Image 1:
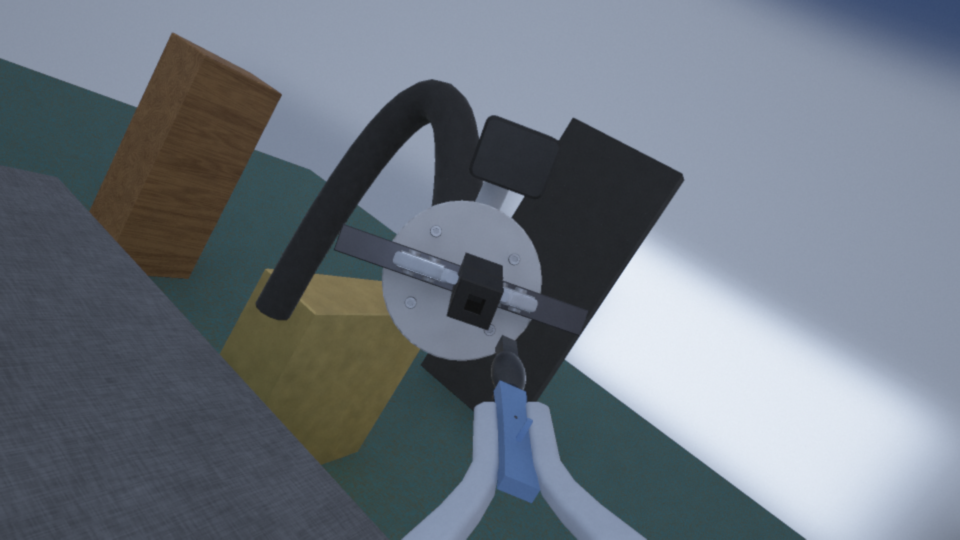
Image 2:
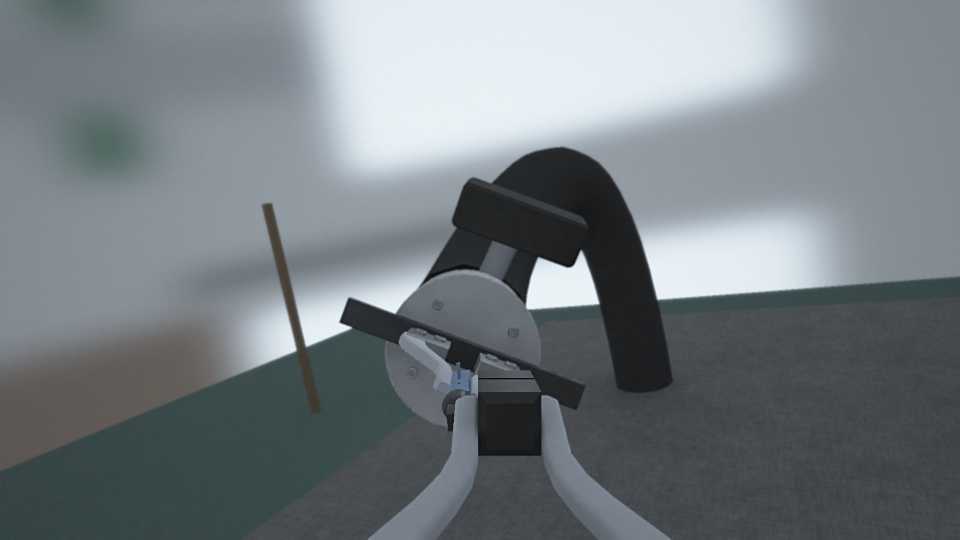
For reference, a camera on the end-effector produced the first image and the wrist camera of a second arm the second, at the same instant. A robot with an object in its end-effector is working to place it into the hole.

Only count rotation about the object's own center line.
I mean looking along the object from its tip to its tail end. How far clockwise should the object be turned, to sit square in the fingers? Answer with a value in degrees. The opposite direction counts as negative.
26
